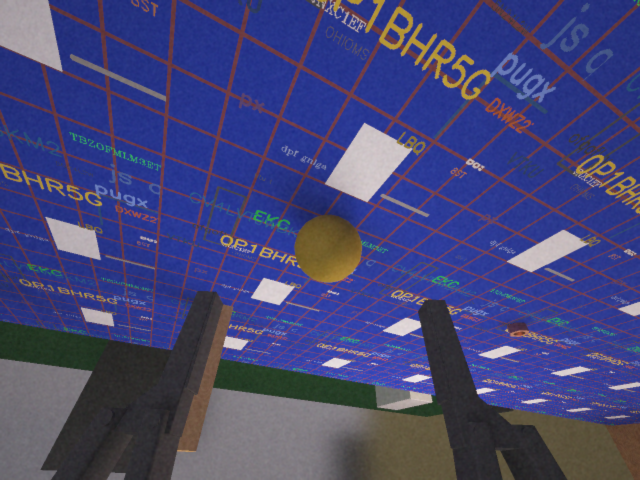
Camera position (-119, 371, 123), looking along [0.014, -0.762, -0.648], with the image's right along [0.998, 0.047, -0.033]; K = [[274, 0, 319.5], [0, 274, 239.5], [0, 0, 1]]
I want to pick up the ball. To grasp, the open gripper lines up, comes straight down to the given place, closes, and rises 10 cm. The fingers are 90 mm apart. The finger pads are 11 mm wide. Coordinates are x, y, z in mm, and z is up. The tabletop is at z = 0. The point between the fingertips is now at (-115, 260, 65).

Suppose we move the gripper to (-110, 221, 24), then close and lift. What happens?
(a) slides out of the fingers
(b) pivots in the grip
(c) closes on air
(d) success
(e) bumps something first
a

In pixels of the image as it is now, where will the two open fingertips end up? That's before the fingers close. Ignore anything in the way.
(259, 272) and (397, 277)

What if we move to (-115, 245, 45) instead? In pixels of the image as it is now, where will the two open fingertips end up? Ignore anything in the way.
(237, 278) and (404, 284)

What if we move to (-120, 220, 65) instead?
(228, 332) and (389, 338)

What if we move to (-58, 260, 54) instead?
(345, 283) and (535, 290)

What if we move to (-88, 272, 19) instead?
(289, 211) and (461, 217)

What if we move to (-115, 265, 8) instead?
(244, 204) and (403, 210)

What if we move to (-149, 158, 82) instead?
(198, 390) and (328, 395)

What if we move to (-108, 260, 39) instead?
(248, 253) and (425, 259)

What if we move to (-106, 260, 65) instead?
(241, 299) and (442, 306)
